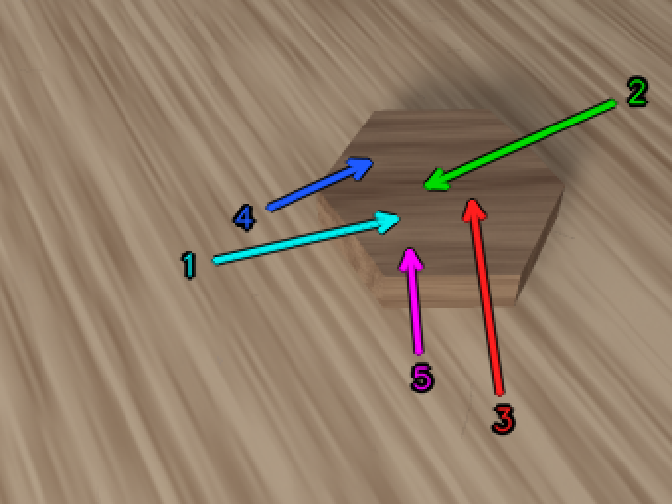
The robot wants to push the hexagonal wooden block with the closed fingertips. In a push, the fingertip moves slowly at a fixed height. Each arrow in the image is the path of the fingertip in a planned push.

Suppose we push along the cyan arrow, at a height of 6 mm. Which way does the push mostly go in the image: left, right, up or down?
right

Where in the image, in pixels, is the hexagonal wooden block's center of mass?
[439, 202]

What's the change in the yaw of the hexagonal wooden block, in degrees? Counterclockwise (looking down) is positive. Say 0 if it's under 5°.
0
